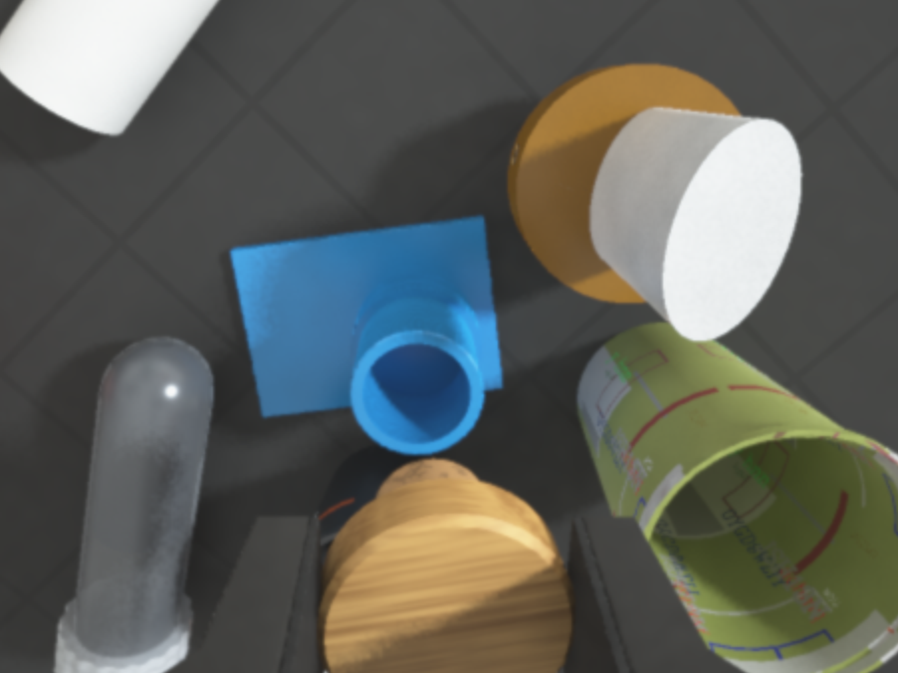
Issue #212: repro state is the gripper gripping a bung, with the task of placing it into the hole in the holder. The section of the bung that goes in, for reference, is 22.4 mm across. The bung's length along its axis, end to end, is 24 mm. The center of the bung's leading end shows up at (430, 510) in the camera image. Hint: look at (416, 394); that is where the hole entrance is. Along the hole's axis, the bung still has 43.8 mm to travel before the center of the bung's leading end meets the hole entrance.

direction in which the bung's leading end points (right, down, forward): [-0.07, -0.23, 0.97]
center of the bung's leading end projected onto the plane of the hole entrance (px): (425, 384)

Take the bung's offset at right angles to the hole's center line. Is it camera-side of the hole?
Yes.

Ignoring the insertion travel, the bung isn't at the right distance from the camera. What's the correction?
Move it farther from the camera.

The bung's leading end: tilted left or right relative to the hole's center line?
left
